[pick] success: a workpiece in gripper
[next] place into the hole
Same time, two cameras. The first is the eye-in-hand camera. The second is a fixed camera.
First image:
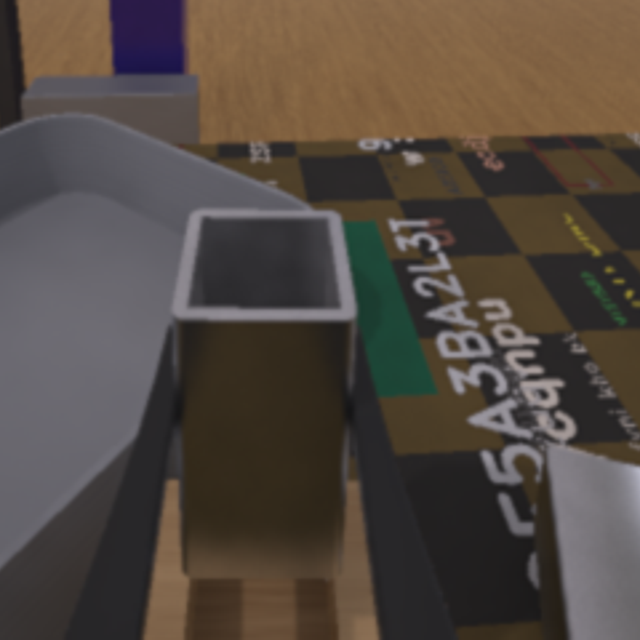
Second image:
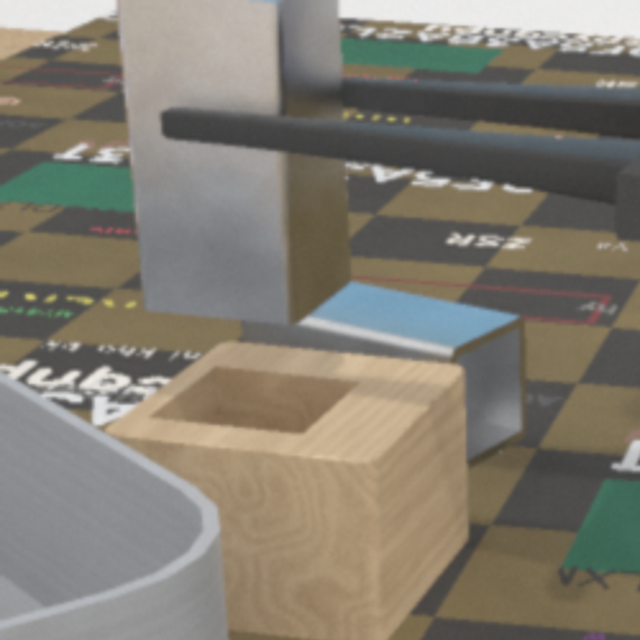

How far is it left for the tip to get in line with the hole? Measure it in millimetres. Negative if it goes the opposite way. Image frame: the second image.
0.0

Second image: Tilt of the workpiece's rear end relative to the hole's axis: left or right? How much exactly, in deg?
0 degrees

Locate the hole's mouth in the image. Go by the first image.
(261, 571)

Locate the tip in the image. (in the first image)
(262, 497)

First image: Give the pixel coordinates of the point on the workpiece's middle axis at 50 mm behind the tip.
(264, 291)

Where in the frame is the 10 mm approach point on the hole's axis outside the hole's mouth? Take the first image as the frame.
(262, 537)

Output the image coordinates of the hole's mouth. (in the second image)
(257, 399)

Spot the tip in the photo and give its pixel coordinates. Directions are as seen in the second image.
(250, 294)

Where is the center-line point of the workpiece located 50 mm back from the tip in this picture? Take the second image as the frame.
(232, 23)

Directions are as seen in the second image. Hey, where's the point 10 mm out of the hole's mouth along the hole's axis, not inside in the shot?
(254, 349)

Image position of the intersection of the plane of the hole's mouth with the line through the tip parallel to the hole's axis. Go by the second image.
(257, 399)

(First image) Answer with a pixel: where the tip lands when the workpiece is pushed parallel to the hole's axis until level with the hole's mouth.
(261, 571)
